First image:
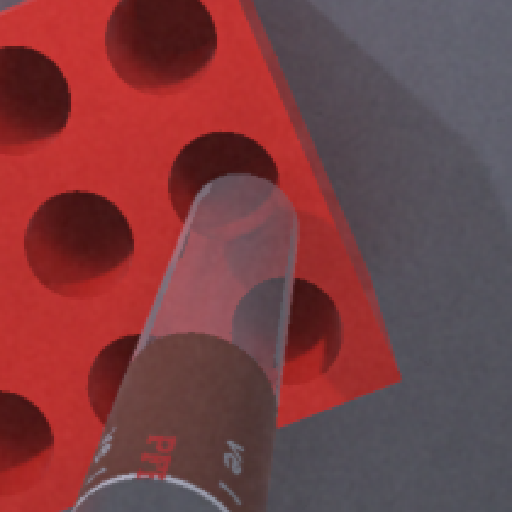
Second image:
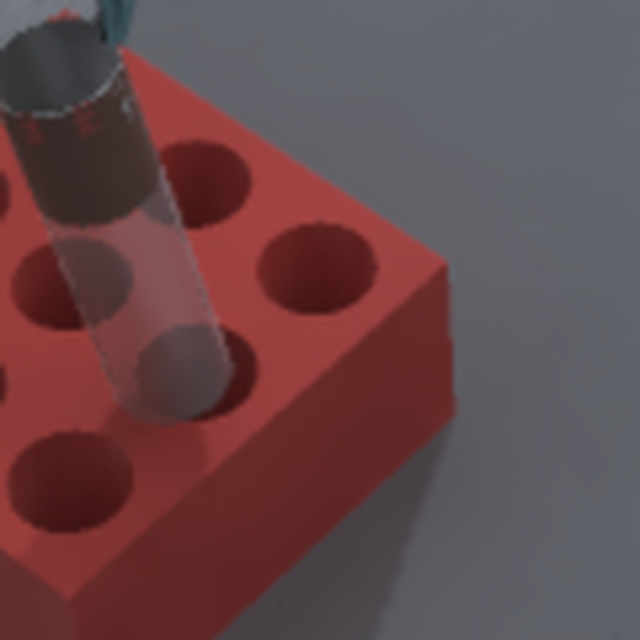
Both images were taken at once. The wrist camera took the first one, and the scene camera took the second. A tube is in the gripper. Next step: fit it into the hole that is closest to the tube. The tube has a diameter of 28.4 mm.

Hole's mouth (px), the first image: (224, 186)
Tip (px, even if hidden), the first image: (243, 224)
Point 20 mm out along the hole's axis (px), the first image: (221, 215)
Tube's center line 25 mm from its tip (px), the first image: (230, 278)
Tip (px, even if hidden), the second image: (173, 380)
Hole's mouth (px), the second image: (196, 372)
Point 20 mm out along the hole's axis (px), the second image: (187, 319)
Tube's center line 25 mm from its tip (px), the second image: (146, 309)
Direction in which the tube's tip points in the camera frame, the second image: [0.13, 0.57, 0.81]
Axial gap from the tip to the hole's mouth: 6.9 mm
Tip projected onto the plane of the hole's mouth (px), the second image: (177, 398)
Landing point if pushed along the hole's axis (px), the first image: (244, 213)
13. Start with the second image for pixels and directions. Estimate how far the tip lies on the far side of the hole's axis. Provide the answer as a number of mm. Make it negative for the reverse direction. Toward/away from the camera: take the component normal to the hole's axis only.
-7.0
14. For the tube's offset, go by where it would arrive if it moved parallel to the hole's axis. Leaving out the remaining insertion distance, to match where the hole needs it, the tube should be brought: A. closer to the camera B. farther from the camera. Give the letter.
B
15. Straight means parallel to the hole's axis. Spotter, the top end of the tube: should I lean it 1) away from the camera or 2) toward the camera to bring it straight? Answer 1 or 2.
2
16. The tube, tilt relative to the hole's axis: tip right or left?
Right
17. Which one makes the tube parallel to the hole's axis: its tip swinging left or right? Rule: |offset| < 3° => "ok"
Left
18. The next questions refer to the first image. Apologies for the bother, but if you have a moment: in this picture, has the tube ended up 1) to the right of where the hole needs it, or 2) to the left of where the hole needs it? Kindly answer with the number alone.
1
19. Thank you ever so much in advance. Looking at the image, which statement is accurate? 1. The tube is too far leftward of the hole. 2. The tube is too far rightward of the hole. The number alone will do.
2
